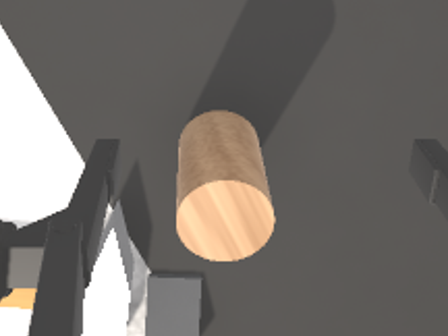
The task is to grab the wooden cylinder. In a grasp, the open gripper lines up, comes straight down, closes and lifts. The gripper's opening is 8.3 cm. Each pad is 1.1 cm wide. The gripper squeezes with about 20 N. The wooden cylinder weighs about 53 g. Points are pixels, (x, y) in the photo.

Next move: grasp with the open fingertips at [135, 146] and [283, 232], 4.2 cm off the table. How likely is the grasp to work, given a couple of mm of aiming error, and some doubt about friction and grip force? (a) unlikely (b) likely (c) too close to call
b
